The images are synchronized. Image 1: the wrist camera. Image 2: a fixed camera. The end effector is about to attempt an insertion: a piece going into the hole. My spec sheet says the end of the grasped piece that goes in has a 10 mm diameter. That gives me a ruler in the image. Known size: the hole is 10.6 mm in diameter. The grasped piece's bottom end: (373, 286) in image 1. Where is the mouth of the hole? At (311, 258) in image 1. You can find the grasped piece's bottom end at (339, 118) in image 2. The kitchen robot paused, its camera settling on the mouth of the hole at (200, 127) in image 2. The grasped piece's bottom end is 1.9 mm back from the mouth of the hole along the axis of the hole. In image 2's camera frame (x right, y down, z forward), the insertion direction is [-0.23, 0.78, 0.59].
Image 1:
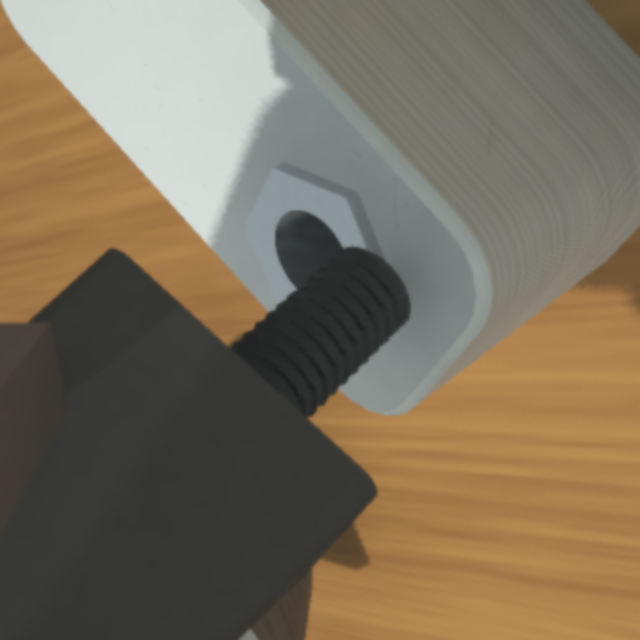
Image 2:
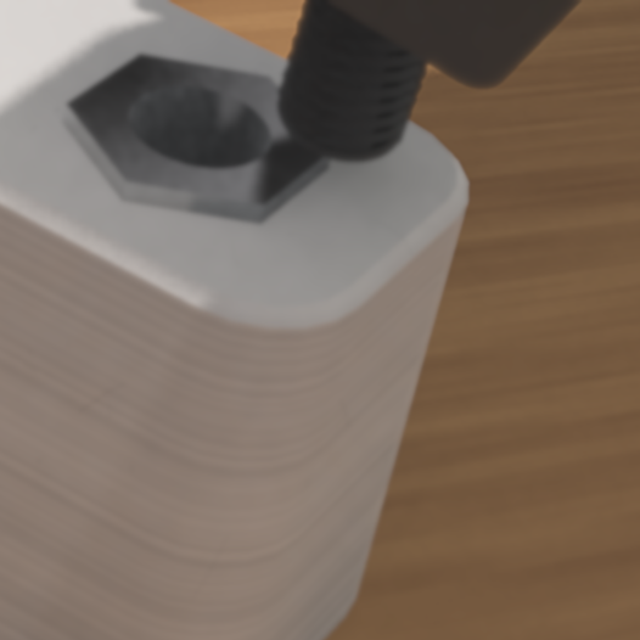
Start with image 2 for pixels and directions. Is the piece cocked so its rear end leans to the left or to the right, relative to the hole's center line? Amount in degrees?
3 degrees right

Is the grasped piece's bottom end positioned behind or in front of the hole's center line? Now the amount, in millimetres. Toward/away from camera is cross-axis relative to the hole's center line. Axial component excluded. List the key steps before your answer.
Image 2: leading end at (339, 118), hole at (200, 127)
Image 1: leading end at (373, 286), hole at (311, 258)
Let g be the gap along the axis, d the offset away from image 2's camera, and s the offset to the right in image 2
s ≈ 9.9 mm
In image 2 it looks 2.8 mm out along the axis: 0.84 g + 0.55 d - 0.02 s = 2.8
In image 1 it looks -4.0 mm out along the axis: 0.78 g - 0.45 d - 0.43 s = -4.0
Solving: g = 1.8 mm, d = 2.6 mm
Answer: 2.6 mm behind

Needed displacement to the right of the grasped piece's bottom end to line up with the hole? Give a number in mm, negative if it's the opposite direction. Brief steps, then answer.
Leading end at (339, 118), hole at (200, 127)
Gap along the axis ≈ 1.9 mm
Pushed straight in, it lands at (334, 138)
Its miss has a component of 133.4 px to the right
Scale that way ≈ 13.51 px/mm
Offset = 133.4 / 13.51 = 9.9 mm
Answer: -9.9

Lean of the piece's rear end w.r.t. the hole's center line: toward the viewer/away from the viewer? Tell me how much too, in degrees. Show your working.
If it were straight, the piece would be seen about 58° from end-on
It's seen about 47° from end-on
Its rear end leans 58 - 47 = 11° toward the viewer, so its leading end points away from the viewer
Answer: 11 degrees toward
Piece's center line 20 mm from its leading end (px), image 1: (238, 412)
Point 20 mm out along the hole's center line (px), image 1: (168, 340)
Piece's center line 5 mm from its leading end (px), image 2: (354, 70)
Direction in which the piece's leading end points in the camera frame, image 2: [-0.26, 0.64, 0.72]
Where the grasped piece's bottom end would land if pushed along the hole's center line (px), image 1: (385, 278)

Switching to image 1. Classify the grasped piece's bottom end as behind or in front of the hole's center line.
In front

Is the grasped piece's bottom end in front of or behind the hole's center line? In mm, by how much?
8.5 mm in front

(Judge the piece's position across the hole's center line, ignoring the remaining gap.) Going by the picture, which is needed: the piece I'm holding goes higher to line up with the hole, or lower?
higher

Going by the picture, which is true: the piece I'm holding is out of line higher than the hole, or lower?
lower
